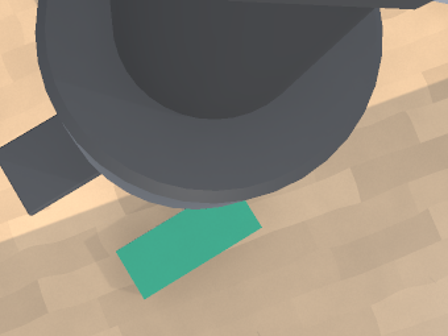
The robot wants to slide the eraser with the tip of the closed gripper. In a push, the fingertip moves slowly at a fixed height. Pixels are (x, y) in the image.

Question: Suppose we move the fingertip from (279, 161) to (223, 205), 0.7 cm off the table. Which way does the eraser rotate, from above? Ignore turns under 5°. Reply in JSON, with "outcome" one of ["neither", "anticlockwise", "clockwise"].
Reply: {"outcome": "neither"}
